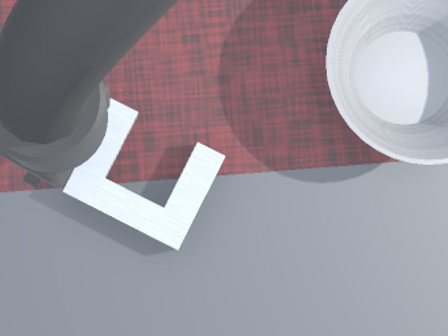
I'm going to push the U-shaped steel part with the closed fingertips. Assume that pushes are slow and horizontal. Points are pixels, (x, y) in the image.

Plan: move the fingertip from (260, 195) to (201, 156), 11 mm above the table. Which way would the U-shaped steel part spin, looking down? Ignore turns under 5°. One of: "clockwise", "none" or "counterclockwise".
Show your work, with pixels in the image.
In the image, it goes mostly left.
The center of mass is at (140, 182).
The push's line passes above the center of mass.
Pushing left, above the center of mass, turns it counterclockwise.
Answer: counterclockwise
